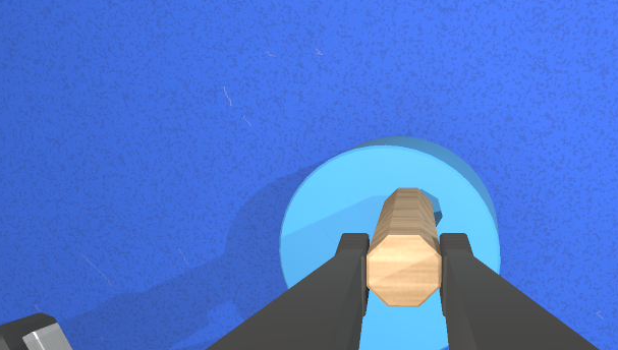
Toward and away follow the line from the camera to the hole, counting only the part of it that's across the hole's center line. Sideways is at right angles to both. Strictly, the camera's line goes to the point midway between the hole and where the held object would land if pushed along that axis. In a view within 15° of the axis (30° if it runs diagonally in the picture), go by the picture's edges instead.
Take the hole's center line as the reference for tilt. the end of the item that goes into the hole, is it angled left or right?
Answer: left
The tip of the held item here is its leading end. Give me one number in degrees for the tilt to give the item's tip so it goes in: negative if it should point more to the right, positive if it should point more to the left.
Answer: -5°
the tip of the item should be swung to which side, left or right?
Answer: right
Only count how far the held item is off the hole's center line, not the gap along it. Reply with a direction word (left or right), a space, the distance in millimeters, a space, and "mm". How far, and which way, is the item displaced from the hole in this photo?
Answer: left 4.0 mm
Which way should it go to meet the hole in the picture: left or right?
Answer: Right
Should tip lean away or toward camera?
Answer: toward
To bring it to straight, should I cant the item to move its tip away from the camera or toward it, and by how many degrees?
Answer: Tip toward the camera, 6°
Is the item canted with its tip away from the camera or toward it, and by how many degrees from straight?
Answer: Tip away from the camera, 6°
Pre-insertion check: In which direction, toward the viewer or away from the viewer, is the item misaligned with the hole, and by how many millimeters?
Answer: Toward the viewer, 1.6 mm
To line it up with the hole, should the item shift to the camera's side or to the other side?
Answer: the other side
